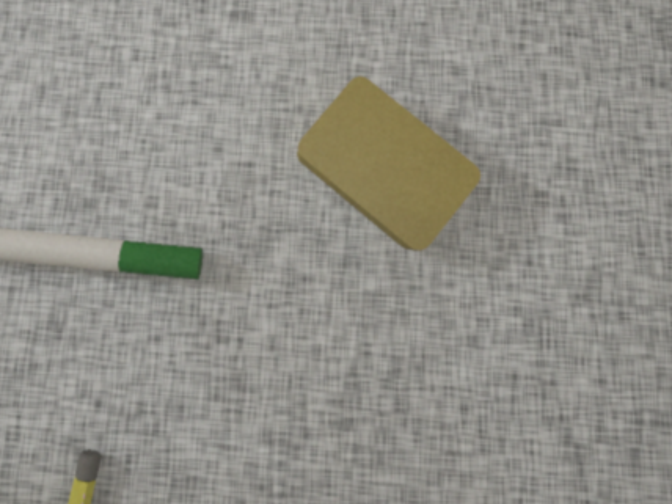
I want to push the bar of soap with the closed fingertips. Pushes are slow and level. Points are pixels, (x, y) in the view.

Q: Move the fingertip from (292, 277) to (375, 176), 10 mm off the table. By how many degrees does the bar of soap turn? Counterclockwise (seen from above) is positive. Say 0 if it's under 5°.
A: 0
